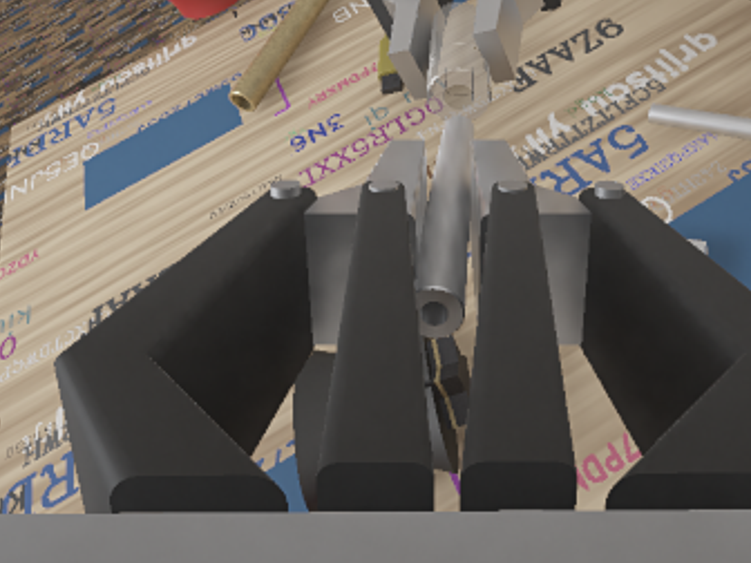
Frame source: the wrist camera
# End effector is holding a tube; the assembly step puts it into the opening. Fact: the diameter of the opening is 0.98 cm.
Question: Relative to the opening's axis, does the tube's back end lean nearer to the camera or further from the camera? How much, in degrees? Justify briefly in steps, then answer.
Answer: If it were straight, the tube would be seen about 36° from end-on
It's seen about 17° from end-on
Its back end leans 36 - 17 = 19° nearer to the camera, so its leading end points further from the camera
So: 19 degrees nearer
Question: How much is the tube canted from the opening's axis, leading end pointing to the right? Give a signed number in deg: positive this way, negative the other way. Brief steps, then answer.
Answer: Leading end at (458, 130)
50 mm back along its center line: (450, 197)
If it were straight, that would be at (459, 257)
The difference has a component of 8.7 px to the left
At about 4.42 px/mm, that's 8.7 / 4.42 = 2.0 mm
Its back end leans asin(2.0 / 50) = 2° that way, so its leading end points to the right
So: 2
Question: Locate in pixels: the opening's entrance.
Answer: (459, 97)
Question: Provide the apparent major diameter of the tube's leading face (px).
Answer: 31
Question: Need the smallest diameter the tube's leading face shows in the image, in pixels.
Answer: 30
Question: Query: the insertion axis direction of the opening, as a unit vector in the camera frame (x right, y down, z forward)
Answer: [0.00, -0.63, 0.78]
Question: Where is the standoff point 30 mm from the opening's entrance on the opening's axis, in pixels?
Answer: (459, 155)
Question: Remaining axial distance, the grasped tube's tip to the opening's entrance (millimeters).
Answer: 20.1 mm
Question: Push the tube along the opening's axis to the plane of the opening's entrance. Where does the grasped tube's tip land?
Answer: (458, 93)
